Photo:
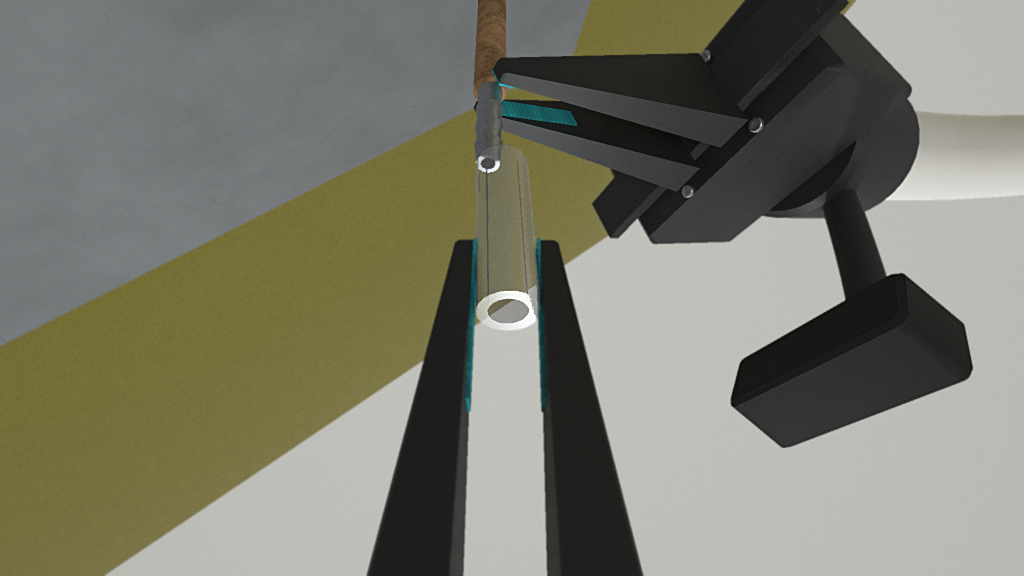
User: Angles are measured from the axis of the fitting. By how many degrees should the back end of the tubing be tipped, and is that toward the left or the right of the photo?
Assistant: 2°, toward the left.

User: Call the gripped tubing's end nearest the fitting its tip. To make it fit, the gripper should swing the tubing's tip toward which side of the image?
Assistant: Right

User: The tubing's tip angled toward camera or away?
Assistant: away

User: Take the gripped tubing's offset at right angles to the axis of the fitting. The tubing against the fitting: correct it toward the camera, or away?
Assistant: away

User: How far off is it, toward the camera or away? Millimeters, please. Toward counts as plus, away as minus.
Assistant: +3 mm

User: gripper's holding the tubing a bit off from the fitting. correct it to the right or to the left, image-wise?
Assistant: to the left

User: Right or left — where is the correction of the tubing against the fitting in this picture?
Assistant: Left

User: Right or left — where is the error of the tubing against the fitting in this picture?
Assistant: Right
